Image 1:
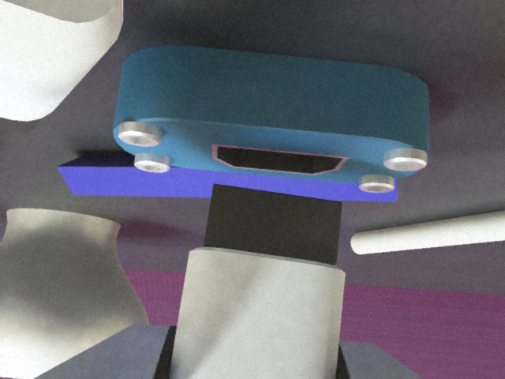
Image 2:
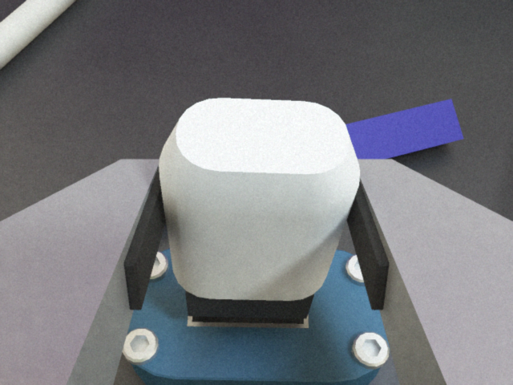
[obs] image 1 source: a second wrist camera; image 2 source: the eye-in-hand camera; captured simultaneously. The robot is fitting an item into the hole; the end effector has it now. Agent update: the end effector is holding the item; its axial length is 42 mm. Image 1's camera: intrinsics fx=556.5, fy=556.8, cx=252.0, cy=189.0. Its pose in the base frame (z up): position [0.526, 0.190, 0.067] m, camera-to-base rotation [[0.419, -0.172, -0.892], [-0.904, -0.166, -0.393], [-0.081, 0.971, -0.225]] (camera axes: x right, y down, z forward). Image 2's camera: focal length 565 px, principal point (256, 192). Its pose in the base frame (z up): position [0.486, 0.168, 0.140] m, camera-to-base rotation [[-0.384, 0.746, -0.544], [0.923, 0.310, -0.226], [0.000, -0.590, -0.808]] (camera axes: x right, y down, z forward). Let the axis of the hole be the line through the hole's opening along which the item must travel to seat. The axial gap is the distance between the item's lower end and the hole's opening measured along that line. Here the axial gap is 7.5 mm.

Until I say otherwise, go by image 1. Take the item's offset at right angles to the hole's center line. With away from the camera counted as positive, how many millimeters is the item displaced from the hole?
-2 mm
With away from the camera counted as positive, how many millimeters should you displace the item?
2 mm
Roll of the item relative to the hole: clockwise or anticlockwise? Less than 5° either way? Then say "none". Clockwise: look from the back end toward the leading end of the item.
none
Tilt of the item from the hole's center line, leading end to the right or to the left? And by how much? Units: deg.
3° right
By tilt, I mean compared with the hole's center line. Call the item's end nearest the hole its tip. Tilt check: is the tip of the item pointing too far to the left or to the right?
right
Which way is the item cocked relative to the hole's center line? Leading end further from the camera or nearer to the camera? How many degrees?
2° further
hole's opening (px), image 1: (276, 161)
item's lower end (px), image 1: (275, 200)
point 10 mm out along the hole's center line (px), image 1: (272, 217)
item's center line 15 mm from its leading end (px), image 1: (263, 290)
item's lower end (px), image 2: (247, 288)
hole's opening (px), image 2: (248, 294)
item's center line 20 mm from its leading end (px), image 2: (253, 231)
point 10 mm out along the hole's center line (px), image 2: (248, 269)
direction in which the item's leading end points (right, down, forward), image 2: [-0.06, 0.57, 0.82]
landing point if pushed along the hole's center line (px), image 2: (248, 305)
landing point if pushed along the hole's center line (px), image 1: (278, 157)
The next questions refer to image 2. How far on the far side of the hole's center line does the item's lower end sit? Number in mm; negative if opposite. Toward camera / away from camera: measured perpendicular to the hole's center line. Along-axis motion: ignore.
-2
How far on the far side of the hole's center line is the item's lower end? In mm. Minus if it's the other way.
-2
